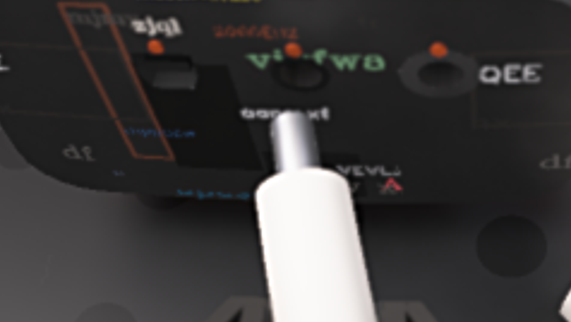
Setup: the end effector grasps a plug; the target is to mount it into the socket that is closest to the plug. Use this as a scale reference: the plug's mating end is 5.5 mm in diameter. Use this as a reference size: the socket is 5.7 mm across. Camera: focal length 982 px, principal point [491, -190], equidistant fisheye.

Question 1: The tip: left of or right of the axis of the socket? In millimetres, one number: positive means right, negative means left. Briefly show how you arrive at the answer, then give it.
Tip at [290, 119], socket at [300, 74]
Gap along the axis ≈ 7.2 mm
Pushed straight in, it lands at [296, 74]
Its miss has a component of 3.9 px left
Scale that way ≈ 7.5 px/mm
Offset = 3.9 / 7.5 = 0.5 mm
Answer: -0.5
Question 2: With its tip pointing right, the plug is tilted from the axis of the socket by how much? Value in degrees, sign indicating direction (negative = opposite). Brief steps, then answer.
Tip at [290, 119]
20 mm back along its center line: [313, 257]
If it were straight, that would be at [275, 258]
The difference has a component of 38.0 px right
At about 8.54 px/mm, that's 38.0 / 8.54 = 4.4 mm
Its tail end leans asin(4.4 / 20) = 13° that way, so its tip points left
Answer: -13
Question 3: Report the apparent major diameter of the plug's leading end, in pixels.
30 px
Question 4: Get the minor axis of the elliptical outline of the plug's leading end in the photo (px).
16 px
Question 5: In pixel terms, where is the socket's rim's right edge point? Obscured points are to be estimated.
[321, 77]
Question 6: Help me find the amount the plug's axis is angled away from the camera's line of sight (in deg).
57°
